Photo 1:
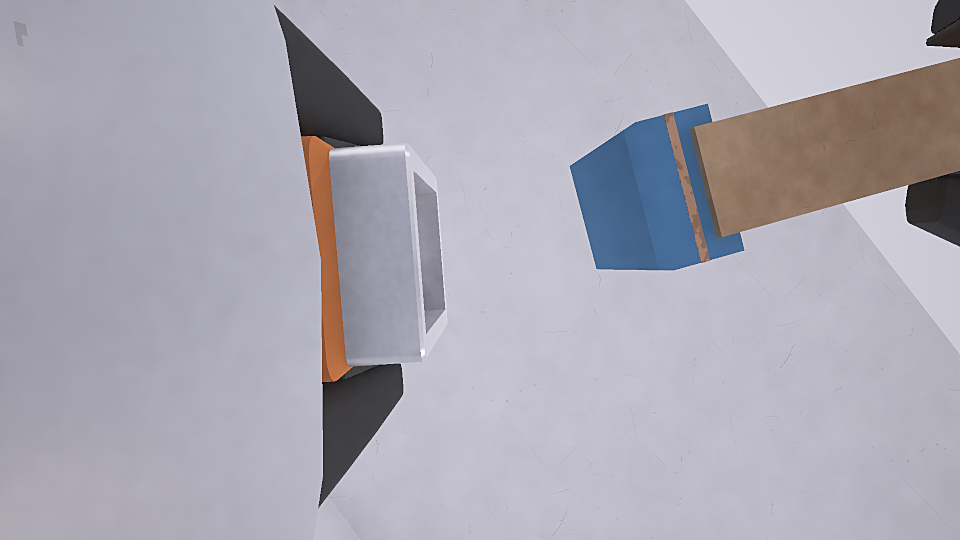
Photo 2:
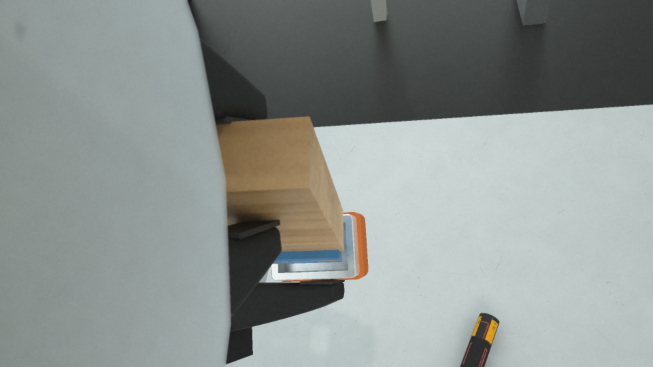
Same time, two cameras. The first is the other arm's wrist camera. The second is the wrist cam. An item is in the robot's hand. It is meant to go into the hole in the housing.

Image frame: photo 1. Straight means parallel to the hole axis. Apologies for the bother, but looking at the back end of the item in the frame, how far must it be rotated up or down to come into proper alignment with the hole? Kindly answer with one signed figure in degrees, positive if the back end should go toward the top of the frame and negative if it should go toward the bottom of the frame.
-11°
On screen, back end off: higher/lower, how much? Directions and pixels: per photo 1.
Higher, 11°
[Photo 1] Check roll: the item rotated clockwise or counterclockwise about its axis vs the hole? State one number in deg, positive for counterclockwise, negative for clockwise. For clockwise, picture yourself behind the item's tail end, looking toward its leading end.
-1
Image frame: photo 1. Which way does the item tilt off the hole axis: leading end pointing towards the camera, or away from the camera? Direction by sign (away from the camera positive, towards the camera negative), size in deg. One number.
-7
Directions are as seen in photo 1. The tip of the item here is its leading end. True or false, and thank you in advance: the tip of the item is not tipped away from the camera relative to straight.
True
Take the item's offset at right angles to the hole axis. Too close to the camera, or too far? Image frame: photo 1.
Too far.
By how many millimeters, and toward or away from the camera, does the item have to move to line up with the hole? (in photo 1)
3.7 mm toward the camera.
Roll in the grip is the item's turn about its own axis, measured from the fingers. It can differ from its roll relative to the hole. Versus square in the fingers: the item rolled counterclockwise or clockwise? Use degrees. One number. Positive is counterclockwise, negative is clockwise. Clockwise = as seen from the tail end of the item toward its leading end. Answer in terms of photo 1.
-3
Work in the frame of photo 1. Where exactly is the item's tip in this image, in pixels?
(607, 210)
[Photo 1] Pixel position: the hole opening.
(432, 251)
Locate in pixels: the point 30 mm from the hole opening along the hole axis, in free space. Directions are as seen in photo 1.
(651, 236)
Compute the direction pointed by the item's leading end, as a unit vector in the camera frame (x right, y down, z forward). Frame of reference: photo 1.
[-0.96, 0.26, -0.10]
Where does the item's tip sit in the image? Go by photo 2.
(300, 236)
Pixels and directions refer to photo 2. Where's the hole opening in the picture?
(311, 247)
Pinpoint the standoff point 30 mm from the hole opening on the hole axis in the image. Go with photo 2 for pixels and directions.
(285, 249)
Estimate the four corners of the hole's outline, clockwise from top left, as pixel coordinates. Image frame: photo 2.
(276, 226), (345, 221), (348, 270), (278, 273)
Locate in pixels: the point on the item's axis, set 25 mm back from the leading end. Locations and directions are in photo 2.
(283, 218)
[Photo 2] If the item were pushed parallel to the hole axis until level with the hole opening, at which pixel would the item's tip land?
(319, 237)
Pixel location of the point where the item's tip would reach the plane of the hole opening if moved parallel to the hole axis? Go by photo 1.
(432, 223)
